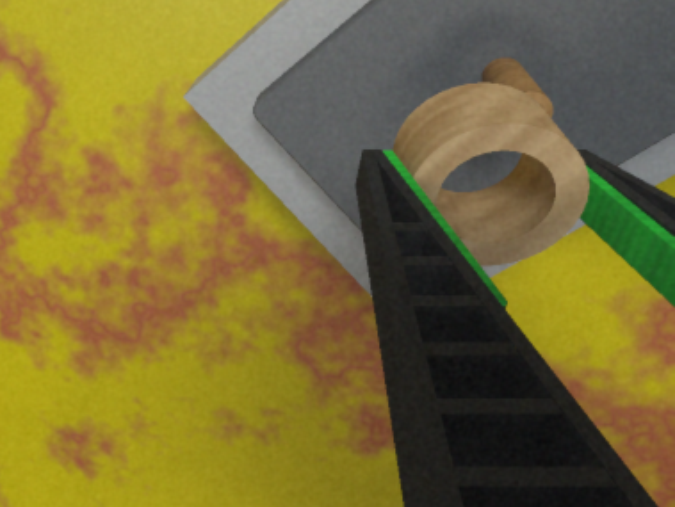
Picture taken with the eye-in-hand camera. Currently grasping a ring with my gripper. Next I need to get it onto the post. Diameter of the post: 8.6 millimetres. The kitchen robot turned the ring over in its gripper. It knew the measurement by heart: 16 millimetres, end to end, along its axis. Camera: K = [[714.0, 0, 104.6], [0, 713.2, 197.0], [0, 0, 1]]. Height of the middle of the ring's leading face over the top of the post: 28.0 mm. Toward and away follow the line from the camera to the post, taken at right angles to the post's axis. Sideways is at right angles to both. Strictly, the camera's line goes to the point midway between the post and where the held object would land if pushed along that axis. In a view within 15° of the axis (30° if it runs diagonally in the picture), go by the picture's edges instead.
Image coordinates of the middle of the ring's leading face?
(469, 150)

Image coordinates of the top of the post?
(529, 115)

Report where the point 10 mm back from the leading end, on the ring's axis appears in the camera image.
(485, 180)

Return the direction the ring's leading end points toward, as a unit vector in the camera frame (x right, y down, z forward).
[0.19, -0.50, 0.84]

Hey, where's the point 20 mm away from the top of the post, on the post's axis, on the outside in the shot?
(554, 151)

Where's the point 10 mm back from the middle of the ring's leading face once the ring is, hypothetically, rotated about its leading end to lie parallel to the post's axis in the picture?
(478, 173)

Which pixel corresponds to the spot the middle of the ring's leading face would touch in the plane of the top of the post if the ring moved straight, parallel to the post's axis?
(449, 101)

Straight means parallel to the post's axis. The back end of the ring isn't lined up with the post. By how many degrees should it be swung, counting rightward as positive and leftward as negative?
-2°

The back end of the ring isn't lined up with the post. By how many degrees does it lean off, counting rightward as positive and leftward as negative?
+2°

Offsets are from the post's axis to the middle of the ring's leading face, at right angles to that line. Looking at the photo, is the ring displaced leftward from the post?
Yes

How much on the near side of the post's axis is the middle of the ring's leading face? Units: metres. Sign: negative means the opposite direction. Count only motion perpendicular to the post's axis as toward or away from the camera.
0.0095

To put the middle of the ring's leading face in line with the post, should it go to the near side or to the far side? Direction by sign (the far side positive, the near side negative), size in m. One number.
0.0095

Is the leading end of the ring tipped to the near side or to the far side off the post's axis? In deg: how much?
near side, 8°

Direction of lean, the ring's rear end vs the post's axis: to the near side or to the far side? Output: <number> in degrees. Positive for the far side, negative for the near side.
8

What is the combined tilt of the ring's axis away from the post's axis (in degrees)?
8°

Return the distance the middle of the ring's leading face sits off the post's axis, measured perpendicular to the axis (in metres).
0.0146 m
